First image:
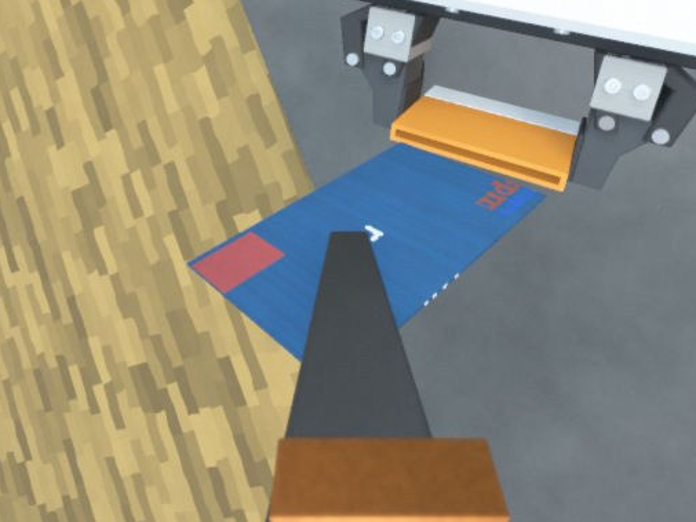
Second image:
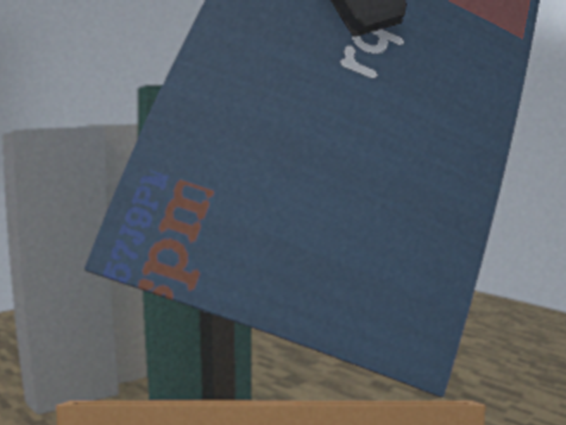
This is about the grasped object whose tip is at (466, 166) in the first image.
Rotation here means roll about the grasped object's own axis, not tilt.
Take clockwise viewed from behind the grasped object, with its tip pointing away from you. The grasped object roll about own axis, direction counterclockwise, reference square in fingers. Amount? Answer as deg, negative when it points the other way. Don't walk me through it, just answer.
-2
